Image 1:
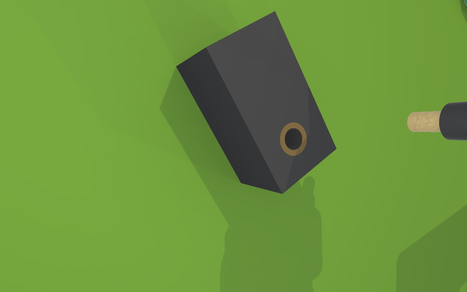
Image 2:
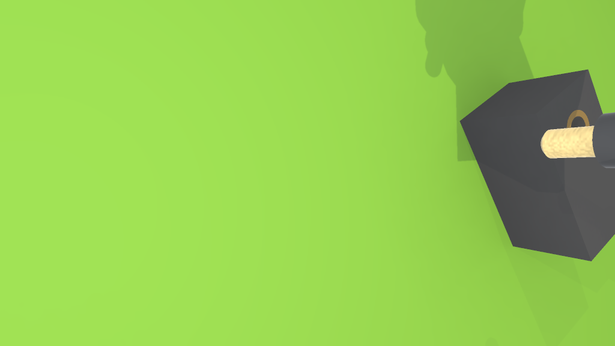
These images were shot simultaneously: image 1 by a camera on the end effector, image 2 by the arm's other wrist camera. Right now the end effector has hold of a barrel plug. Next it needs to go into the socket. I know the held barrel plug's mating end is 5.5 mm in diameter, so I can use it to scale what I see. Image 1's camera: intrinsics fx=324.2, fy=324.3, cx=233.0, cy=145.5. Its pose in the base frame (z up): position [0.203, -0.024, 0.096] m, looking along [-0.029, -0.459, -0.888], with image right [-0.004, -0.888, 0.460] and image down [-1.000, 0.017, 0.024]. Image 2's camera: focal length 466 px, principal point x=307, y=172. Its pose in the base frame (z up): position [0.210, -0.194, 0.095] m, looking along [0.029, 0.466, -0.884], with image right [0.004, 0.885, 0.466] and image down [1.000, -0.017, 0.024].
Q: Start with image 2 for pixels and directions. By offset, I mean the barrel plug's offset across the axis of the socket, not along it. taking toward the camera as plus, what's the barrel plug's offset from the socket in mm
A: +31 mm
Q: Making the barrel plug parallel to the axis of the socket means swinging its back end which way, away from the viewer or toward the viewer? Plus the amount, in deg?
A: 3° toward
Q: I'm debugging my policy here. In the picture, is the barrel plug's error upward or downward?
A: Downward
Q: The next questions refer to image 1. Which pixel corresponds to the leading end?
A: x=411, y=122
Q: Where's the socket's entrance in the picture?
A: x=293, y=139
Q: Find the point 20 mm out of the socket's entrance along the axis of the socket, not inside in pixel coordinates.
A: x=349, y=139
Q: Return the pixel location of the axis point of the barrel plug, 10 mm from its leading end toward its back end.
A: x=447, y=121
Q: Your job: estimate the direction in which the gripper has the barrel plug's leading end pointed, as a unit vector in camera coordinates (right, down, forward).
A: [-0.42, -0.05, 0.91]
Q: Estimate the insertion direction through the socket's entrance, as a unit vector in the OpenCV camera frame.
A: [-0.46, -0.02, 0.89]
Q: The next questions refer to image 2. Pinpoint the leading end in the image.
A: x=546, y=144
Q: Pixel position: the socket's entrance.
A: x=578, y=128
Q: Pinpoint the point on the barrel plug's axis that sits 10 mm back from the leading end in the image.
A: x=601, y=140
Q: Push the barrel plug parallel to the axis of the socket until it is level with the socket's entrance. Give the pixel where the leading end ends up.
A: x=490, y=146
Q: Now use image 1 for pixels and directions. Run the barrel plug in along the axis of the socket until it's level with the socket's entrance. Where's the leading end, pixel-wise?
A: x=371, y=123
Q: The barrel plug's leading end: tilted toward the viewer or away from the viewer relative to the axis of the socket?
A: away
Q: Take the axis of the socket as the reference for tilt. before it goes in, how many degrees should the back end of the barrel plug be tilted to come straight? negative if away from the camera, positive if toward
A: -3°
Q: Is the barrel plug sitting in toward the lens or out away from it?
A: out
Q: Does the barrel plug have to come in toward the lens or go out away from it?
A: in
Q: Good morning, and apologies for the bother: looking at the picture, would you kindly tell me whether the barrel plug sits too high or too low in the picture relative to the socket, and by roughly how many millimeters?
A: Too high, by 4 mm
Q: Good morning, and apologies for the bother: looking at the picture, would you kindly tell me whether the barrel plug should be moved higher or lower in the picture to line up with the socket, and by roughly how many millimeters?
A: Lower, by 4 mm
